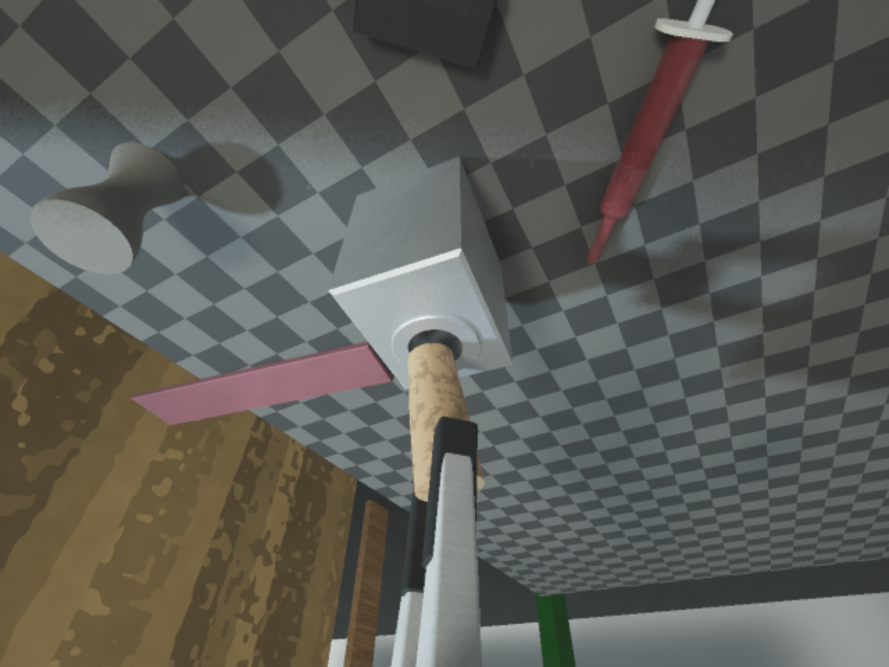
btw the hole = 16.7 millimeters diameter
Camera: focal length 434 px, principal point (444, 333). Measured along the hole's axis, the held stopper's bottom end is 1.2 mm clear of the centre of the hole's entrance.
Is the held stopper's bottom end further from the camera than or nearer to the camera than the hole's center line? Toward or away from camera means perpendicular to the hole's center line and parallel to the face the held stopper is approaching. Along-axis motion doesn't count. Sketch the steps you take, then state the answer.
Tip at (430, 357), hole at (435, 348)
Gap along the axis ≈ 1.2 mm
Pushed straight in, it lands at (430, 354)
Its miss has a component of 6.3 px further from the camera
Scale that way ≈ 2.14 px/mm
Offset = 6.3 / 2.14 = 2.9 mm
=> further

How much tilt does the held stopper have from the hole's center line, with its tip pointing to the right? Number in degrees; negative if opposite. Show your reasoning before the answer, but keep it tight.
Tip at (430, 357)
20 mm back along its center line: (438, 414)
If it were straight, that would be at (427, 413)
The difference has a component of 11.3 px to the right
At about 3.64 px/mm, that's 11.3 / 3.64 = 3.1 mm
Its rear end leans asin(3.1 / 20) = 9° that way, so its tip points to the left
=> -9

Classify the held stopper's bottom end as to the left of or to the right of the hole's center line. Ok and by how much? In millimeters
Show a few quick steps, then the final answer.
Tip at (430, 357), hole at (435, 348)
Gap along the axis ≈ 1.2 mm
Pushed straight in, it lands at (430, 354)
Its miss has a component of 4.7 px to the left
Scale that way ≈ 3.28 px/mm
Offset = 4.7 / 3.28 = 1.4 mm
=> left, 1.4 mm
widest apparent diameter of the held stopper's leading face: 45 px
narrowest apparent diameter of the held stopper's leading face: 27 px
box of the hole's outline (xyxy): [407, 329, 462, 365]
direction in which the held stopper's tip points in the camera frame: [-0.14, -0.75, 0.65]
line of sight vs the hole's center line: 49 degrees
